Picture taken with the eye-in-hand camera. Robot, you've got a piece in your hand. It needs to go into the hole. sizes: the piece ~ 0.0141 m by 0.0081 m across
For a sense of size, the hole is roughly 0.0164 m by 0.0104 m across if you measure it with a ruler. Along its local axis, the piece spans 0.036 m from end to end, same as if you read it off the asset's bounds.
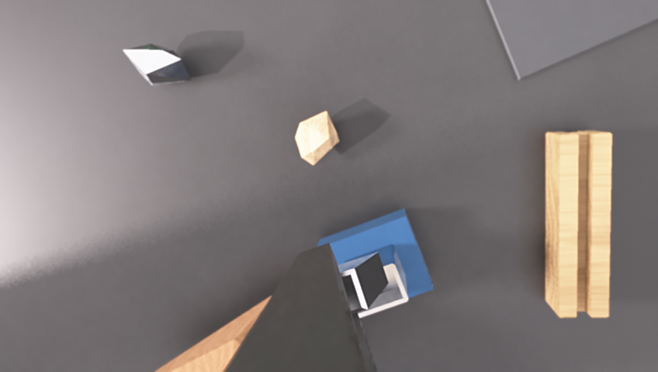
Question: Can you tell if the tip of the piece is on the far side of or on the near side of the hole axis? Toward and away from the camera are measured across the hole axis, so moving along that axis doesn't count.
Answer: near side
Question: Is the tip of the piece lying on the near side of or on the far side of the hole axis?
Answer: near side
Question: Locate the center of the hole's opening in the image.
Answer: (373, 291)
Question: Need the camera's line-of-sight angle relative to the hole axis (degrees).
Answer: 19
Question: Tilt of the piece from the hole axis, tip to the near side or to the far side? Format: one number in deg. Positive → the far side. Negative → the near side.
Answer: 9
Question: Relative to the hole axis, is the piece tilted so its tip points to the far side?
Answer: yes
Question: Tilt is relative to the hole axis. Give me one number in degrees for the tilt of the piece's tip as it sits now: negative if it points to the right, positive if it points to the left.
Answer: -8°
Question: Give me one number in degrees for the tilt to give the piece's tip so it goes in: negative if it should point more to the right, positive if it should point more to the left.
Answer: +8°
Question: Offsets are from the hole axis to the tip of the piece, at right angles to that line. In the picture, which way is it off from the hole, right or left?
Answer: left
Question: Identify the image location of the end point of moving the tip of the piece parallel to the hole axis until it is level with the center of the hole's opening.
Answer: (362, 244)
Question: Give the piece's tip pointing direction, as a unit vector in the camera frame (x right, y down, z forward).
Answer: [0.22, 0.04, 0.98]
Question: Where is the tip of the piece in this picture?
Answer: (357, 275)
